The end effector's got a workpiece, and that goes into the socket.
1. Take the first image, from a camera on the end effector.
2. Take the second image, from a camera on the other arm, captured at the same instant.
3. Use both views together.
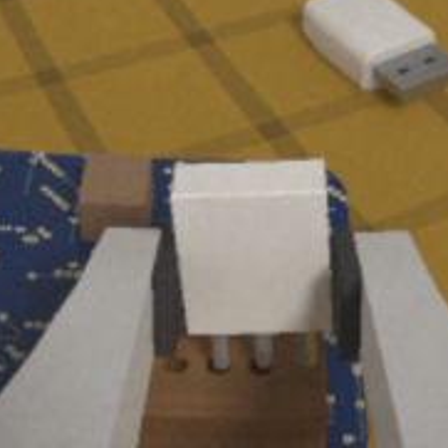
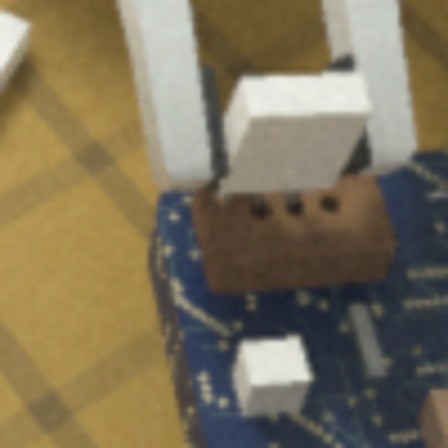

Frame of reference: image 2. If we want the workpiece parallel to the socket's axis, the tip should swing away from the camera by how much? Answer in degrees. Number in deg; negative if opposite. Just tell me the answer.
-4
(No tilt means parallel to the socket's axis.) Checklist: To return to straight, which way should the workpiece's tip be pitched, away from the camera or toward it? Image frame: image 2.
The tip should be pitched 4° toward the camera.
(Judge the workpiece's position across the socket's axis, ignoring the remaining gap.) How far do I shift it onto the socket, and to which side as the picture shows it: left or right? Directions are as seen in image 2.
5.4 mm to the right
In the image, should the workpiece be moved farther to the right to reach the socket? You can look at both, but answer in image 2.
Yes
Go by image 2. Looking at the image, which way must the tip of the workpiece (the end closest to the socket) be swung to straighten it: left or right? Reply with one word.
right
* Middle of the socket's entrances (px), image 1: (217, 364)
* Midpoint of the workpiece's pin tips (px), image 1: (264, 361)
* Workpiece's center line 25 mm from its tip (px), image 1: (250, 202)
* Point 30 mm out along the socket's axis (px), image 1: (212, 190)
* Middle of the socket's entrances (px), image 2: (295, 206)
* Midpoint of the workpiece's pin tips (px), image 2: (257, 198)
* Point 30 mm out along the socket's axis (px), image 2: (330, 77)
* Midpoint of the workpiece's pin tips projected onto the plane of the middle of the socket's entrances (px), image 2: (255, 205)
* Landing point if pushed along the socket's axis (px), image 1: (264, 370)
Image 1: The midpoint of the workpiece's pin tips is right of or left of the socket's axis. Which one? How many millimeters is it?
Right, 5.6 mm
